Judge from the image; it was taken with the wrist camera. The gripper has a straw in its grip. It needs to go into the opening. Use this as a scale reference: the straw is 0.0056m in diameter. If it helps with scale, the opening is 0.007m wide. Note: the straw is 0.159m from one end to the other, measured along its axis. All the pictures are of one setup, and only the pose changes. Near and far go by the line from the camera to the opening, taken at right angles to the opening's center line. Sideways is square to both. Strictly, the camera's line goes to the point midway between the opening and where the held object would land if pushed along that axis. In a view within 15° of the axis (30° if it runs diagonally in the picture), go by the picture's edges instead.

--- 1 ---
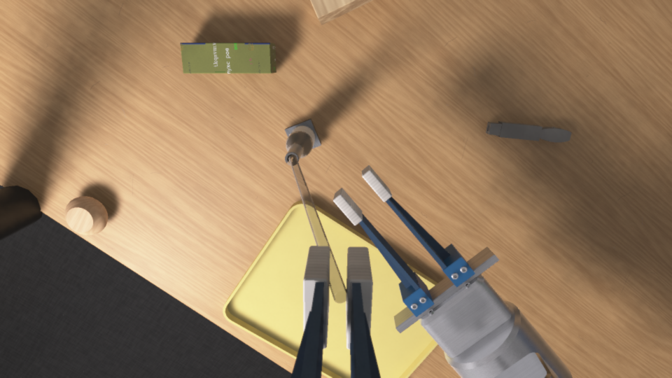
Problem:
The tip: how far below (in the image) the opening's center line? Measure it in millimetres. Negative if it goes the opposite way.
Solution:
-2
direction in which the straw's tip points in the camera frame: [-0.21, -0.39, 0.90]

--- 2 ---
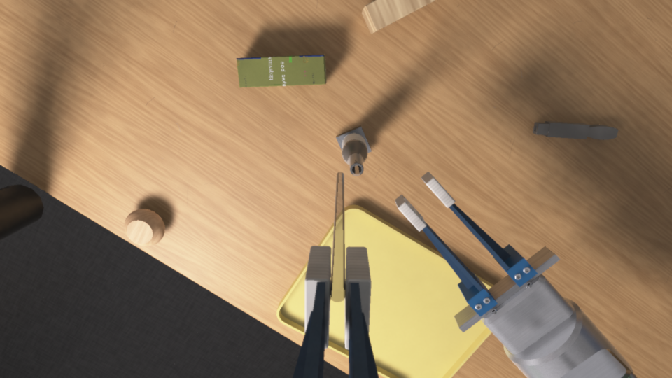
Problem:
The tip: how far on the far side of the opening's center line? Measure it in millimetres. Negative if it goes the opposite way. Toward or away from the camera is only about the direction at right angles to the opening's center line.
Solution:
1
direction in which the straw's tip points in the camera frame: [0.02, -0.31, 0.95]

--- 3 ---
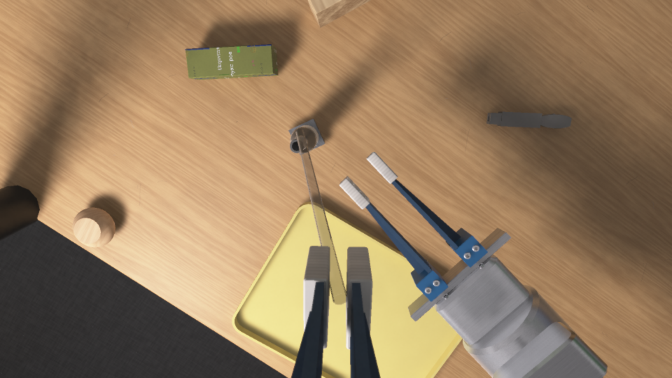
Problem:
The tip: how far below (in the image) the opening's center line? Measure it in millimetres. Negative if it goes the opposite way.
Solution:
-11
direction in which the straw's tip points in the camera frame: [-0.17, -0.50, 0.85]

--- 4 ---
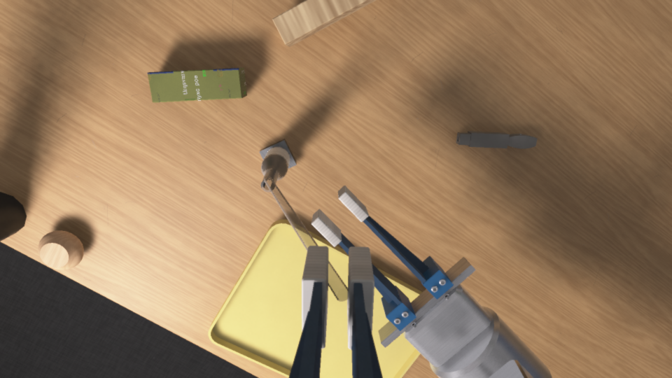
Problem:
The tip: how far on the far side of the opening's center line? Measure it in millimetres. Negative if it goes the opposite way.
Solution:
-6
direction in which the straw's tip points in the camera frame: [-0.32, -0.29, 0.90]

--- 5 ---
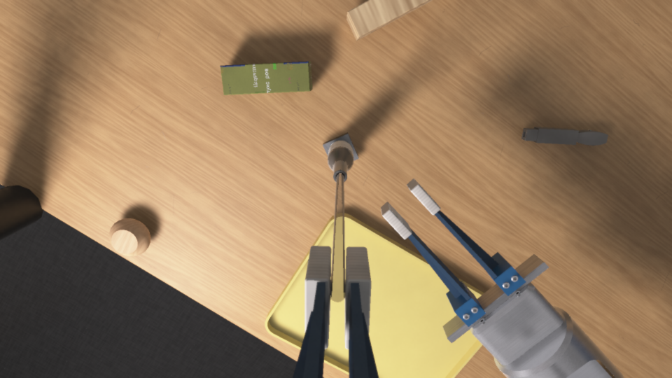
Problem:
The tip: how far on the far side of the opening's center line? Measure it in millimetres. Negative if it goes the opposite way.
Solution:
0
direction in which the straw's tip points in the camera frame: [0.02, -0.30, 0.96]

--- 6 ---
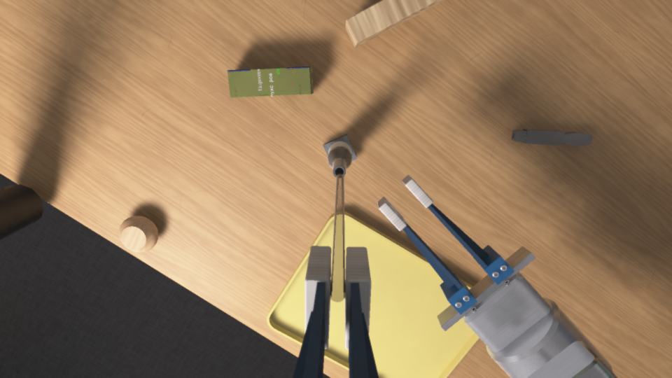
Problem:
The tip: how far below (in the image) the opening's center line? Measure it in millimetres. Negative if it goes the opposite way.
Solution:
-1
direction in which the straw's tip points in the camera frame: [0.02, -0.30, 0.96]

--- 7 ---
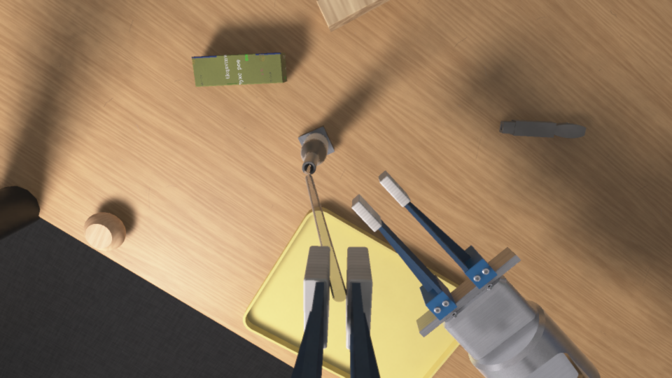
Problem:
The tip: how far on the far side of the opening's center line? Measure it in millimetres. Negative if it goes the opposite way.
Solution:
7
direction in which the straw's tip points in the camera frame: [-0.13, -0.29, 0.95]

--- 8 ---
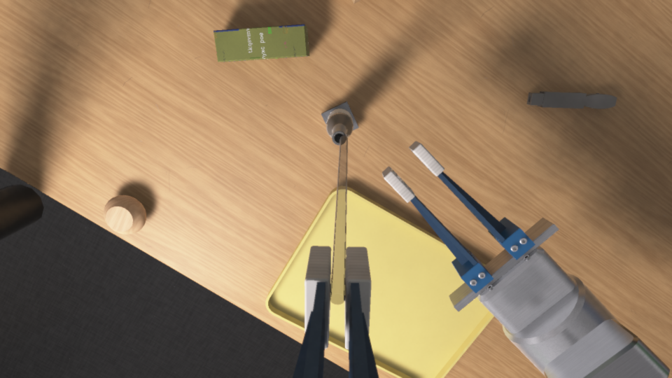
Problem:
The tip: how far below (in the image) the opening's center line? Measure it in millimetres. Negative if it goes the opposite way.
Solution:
0
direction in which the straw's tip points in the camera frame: [0.03, -0.48, 0.88]
